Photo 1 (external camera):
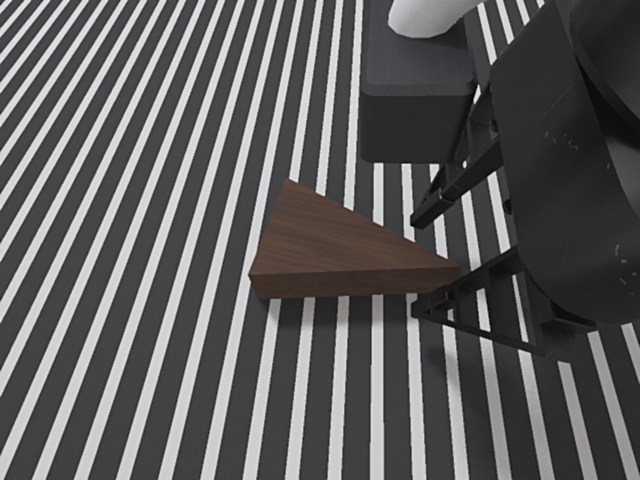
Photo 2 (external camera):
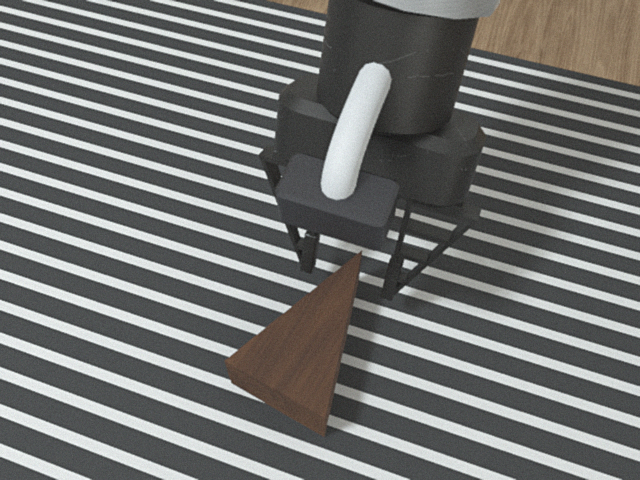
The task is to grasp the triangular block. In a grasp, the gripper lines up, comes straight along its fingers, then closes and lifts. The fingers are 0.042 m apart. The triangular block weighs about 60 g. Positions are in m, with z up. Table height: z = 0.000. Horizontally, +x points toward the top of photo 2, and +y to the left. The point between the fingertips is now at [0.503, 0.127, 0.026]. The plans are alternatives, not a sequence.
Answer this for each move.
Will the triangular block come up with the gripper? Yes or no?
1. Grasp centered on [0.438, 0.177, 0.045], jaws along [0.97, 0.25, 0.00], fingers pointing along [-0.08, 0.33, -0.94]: No
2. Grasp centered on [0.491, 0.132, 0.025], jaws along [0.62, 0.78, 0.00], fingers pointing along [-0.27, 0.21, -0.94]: Yes
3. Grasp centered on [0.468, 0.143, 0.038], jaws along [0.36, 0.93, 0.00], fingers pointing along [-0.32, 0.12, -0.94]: No
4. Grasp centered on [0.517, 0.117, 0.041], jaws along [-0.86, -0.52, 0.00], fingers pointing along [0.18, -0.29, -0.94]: No
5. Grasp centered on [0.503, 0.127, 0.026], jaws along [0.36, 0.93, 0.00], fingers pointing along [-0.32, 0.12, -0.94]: Yes
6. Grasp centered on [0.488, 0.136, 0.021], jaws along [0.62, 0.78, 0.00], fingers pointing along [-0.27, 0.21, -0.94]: Yes
